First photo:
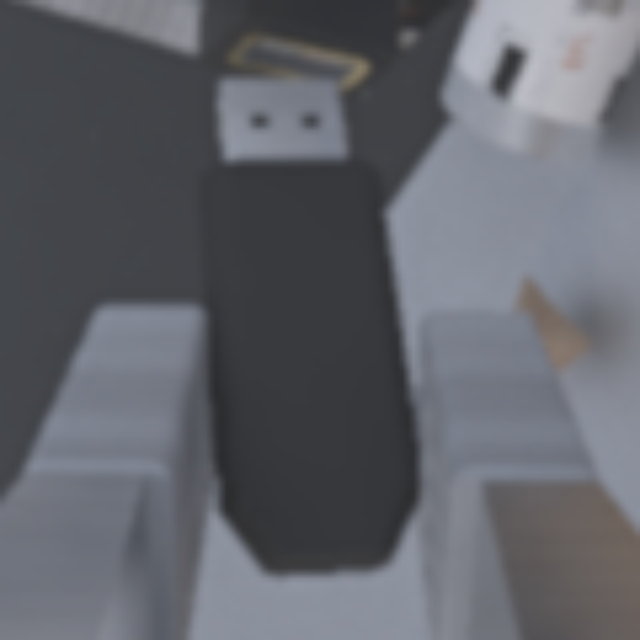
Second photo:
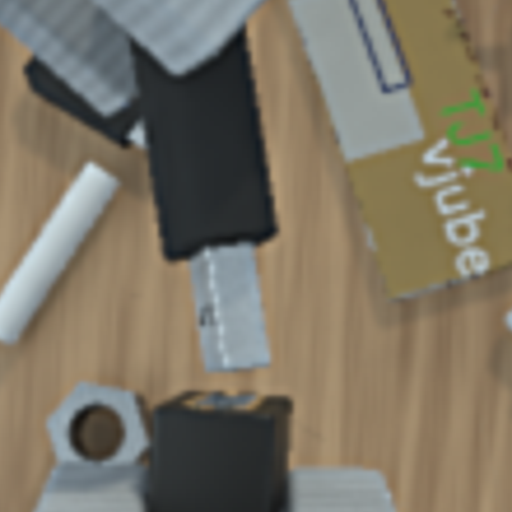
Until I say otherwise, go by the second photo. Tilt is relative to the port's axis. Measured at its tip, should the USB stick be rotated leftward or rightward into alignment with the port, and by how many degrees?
Leftward, 11°
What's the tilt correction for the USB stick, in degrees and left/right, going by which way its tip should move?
11° left
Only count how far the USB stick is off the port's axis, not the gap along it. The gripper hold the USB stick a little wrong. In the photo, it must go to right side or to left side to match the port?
Left side
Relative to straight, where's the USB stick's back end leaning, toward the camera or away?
It's leaning away from the camera.
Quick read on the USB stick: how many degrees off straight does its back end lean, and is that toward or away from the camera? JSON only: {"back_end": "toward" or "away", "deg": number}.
{"back_end": "away", "deg": 3}
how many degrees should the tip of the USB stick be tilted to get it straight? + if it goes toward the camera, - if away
-3°
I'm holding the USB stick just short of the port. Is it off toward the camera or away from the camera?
It's off toward the camera.
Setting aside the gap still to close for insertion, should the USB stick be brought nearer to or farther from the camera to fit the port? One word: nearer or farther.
farther
